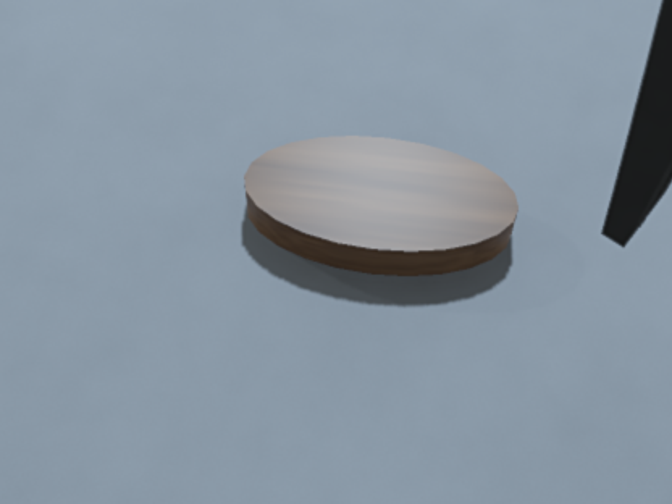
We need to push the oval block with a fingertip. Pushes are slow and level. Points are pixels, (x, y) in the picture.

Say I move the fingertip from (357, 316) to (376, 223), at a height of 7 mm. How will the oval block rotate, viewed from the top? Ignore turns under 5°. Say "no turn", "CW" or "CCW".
no turn
